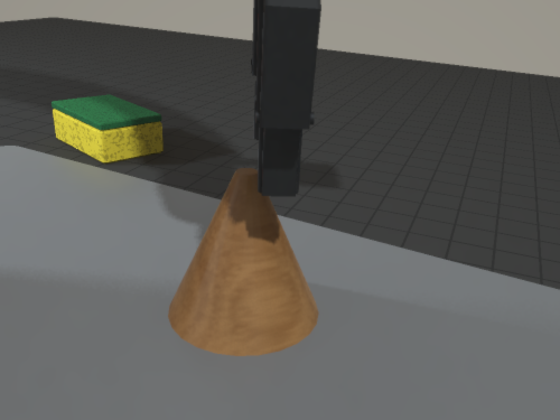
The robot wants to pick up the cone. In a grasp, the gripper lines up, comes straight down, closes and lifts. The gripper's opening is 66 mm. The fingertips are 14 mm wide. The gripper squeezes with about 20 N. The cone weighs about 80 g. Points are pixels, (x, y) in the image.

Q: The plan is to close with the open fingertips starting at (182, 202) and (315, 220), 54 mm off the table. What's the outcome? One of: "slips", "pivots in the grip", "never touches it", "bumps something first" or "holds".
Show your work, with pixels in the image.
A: Way in: clear.
The fingers overlap it by 21 mm from their tips.
Width at the pads: 28 mm
Once gripped, the pads press on it about 25° from head-on.
Weight: about 80 g
Center of mass: (245, 273), 4 mm horizontally from the middle of where it's gripped
The pads can hold that.
Answer: holds
